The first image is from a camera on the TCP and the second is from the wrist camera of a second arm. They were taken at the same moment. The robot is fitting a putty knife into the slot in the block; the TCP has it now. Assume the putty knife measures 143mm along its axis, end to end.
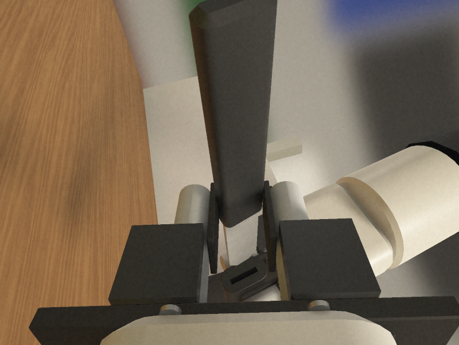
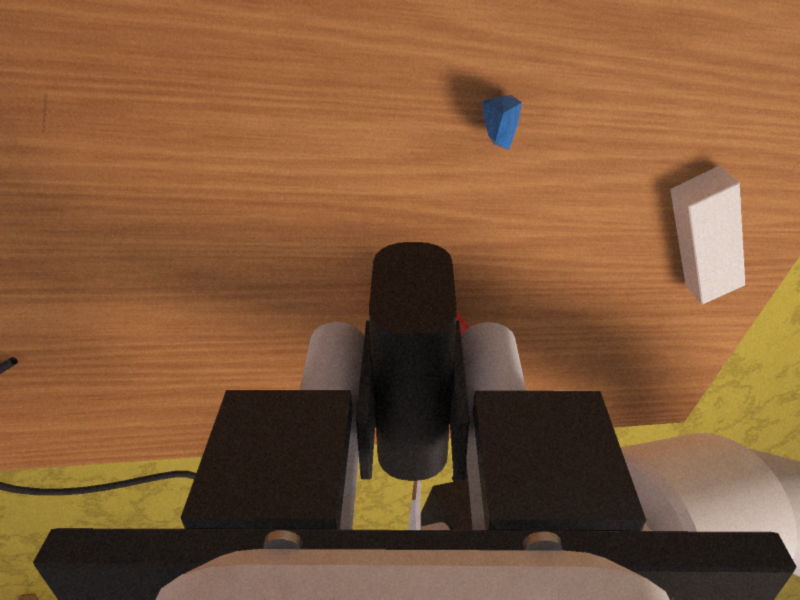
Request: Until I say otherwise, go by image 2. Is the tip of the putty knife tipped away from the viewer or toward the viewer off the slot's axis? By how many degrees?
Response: 0°
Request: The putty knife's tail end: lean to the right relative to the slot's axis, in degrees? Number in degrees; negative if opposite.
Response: 0
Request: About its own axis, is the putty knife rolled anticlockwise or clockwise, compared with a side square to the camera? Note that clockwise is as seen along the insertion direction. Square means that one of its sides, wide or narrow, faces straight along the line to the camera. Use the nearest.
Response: Anticlockwise
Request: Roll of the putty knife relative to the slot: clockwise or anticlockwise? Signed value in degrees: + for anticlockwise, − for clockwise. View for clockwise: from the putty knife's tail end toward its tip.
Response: 5
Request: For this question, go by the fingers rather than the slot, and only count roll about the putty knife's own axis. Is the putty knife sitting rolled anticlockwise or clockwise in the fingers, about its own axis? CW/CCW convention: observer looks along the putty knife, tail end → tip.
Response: Anticlockwise
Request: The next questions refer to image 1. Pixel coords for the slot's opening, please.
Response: (243, 275)
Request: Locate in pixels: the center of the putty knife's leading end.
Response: (242, 261)
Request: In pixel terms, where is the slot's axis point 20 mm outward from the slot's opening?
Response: (243, 264)
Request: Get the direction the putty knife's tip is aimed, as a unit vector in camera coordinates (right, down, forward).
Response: [0.03, 0.57, 0.82]
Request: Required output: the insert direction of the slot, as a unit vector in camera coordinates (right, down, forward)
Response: [0.03, 0.57, 0.82]
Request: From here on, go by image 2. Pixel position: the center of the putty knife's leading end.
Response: (414, 487)
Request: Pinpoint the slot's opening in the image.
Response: (415, 426)
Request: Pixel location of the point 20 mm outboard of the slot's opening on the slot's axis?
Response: (415, 477)
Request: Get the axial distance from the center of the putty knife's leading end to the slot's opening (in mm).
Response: 25
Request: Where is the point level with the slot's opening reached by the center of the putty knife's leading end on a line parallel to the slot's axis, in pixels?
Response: (415, 424)
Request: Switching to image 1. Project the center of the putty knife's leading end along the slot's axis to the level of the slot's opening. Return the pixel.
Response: (243, 275)
